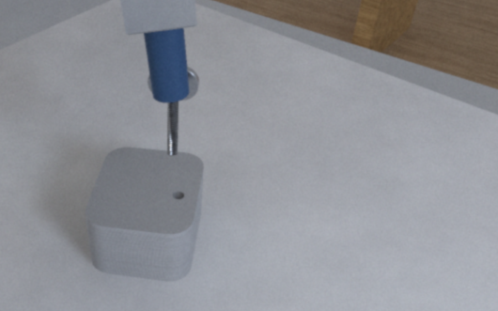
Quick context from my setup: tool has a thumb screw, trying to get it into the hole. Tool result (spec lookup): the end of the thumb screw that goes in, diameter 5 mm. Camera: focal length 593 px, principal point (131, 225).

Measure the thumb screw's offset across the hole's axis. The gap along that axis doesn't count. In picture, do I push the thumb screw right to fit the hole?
Yes
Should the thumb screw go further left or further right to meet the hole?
right
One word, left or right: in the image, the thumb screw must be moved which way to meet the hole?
right
